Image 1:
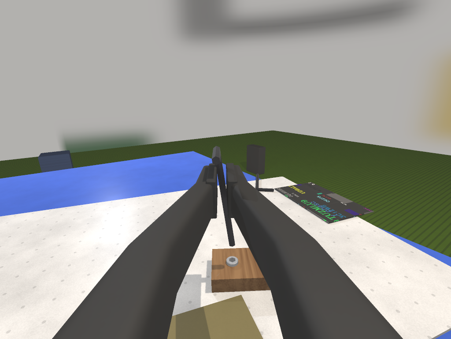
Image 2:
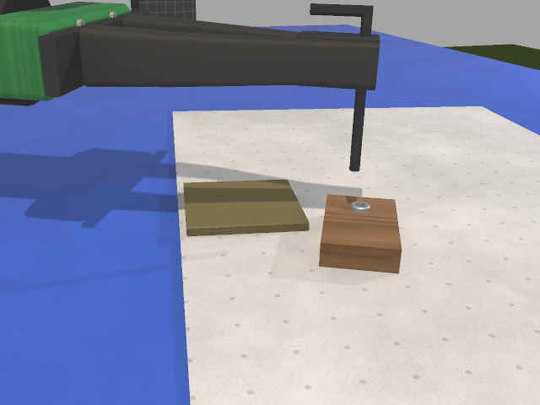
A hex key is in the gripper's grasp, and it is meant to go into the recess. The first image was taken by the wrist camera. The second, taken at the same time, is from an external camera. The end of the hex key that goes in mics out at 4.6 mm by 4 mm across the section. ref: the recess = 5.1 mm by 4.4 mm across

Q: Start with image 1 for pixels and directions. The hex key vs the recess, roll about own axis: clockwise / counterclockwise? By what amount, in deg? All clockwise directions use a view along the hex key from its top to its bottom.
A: Unclear from this view: probably between 22° clockwise and 15° counterclockwise. A closer look or another angle would help.
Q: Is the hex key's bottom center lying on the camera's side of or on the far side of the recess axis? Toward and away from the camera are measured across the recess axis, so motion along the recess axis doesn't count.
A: Camera's side
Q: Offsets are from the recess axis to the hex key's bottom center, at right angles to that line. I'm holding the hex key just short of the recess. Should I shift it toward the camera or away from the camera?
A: I should shift it away from the camera.
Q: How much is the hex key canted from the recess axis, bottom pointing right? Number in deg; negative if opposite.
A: 8
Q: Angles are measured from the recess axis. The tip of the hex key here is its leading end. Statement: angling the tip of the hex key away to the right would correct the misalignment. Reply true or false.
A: false
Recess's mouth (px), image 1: (232, 259)
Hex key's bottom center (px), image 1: (232, 244)
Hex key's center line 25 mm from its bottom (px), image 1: (226, 212)
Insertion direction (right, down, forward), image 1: [0.01, 0.95, 0.31]
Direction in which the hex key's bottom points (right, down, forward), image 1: [0.15, 0.94, 0.31]
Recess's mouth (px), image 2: (360, 204)
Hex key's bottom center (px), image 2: (354, 170)
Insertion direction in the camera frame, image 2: [-0.02, 0.92, 0.39]
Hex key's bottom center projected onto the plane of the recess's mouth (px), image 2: (351, 203)
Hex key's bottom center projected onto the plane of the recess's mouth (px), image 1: (232, 263)
